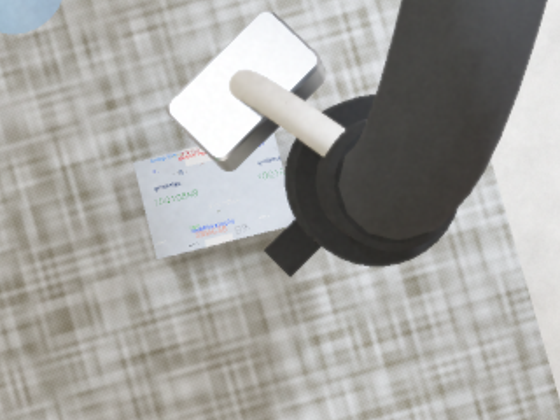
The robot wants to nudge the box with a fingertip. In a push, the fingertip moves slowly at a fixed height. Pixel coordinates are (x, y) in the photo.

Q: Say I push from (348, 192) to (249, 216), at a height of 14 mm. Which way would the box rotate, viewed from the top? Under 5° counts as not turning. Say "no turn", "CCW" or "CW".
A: CW
